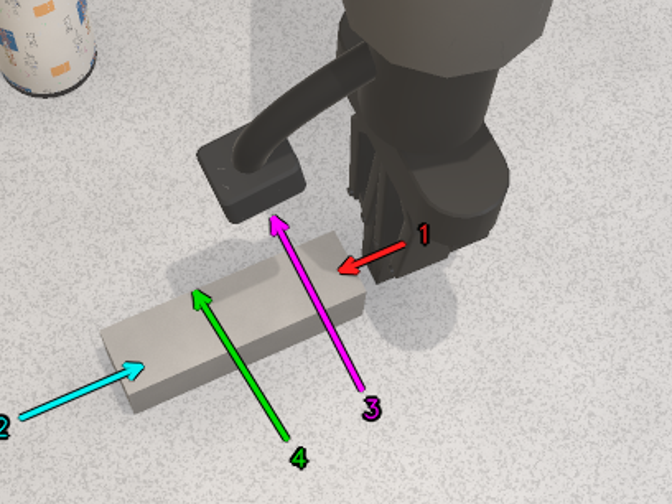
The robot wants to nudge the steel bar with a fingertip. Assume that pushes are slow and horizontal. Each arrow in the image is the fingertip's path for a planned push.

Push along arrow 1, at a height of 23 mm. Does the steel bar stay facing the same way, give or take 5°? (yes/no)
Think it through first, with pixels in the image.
The push goes from (402, 244) to (341, 270).
In the image, it goes mostly left.
The center of mass is at (234, 322). Projected to the push's height, it's at (233, 317).
The push's line passes through the center of mass.
Pushing left, through the center of mass, slides it with almost no turn.
Answer: yes
